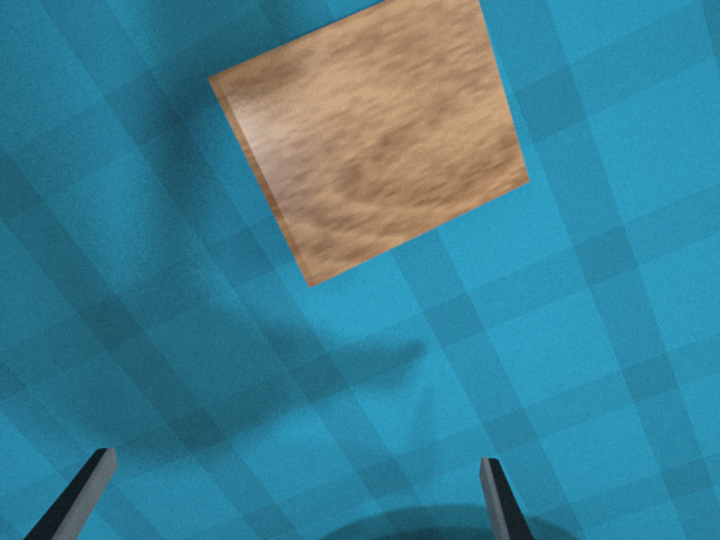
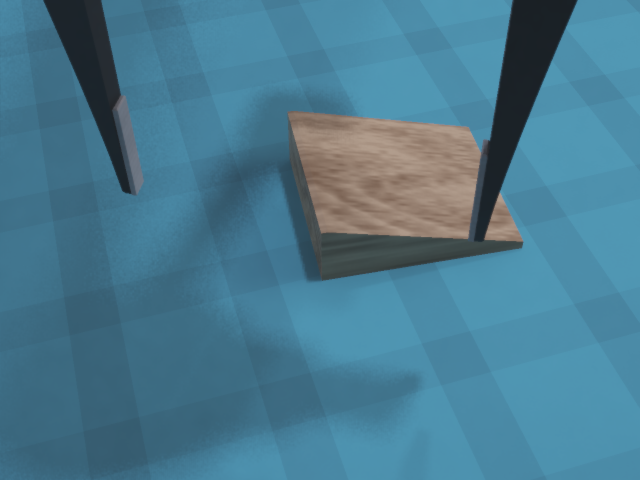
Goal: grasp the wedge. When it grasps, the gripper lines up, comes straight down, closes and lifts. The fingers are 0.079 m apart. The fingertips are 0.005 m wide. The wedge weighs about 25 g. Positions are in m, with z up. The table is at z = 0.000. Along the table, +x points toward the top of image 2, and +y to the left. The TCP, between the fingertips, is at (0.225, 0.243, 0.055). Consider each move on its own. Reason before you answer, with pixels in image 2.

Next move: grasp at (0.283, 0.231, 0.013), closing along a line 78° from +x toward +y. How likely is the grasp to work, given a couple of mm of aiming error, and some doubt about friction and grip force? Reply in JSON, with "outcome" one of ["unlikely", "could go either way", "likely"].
Open fingertips: (224, 157) and (473, 190)
Their height above the table: 0.013 m
Way in: clear.
The fingers overlap it by 0.008 m from their tips.
They meet a corner or a slope.
That's too steep for friction to hold.
Answer: {"outcome": "unlikely"}

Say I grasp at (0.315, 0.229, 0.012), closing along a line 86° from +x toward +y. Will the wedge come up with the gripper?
Open fingertips: (234, 104) and (468, 113)
Their height above the table: 0.012 m
Way in: clear.
Between the pads: nothing. They close 0.002 m to the side of it.
Answer: No
